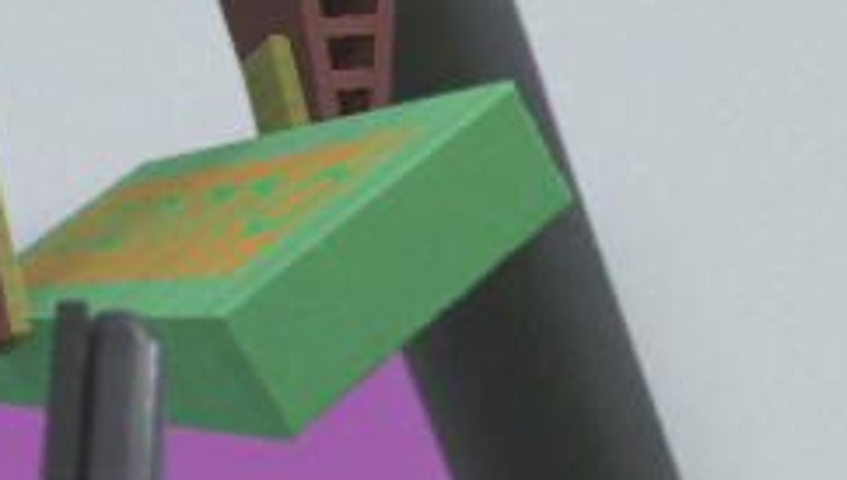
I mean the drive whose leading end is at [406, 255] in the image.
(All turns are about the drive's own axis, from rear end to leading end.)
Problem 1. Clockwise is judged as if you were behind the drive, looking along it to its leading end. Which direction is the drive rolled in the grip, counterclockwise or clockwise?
Clockwise

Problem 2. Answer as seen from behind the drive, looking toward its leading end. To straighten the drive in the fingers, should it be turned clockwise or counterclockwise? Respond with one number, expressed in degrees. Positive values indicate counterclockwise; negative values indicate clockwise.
27

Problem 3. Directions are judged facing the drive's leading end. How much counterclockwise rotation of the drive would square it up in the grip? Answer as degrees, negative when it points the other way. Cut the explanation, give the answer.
-27

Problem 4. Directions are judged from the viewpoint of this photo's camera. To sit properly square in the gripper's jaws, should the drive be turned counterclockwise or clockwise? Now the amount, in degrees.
Clockwise, 27°
